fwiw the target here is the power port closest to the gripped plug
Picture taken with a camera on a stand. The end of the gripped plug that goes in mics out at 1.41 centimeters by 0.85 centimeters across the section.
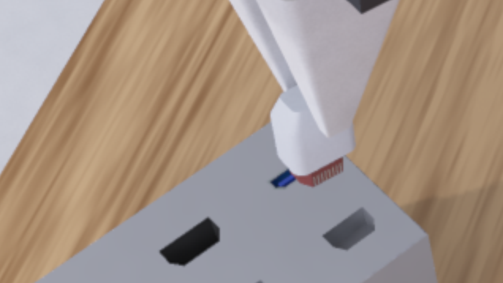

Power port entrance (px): (351, 230)
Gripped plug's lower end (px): (320, 170)
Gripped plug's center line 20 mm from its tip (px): (312, 120)
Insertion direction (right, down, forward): [0.09, 0.55, 0.83]
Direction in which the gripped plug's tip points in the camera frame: [0.04, 0.64, 0.77]
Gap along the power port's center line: 24 mm
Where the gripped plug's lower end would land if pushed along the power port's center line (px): (334, 220)
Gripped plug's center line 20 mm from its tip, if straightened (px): (307, 126)

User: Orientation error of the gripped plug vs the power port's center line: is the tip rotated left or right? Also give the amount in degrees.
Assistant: Left, 4.6°

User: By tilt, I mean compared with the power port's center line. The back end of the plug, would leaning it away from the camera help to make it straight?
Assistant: No

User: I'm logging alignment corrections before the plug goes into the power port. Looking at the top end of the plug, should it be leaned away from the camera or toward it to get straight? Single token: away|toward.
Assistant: toward

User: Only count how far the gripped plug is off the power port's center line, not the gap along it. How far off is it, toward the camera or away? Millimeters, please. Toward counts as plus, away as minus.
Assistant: -5 mm
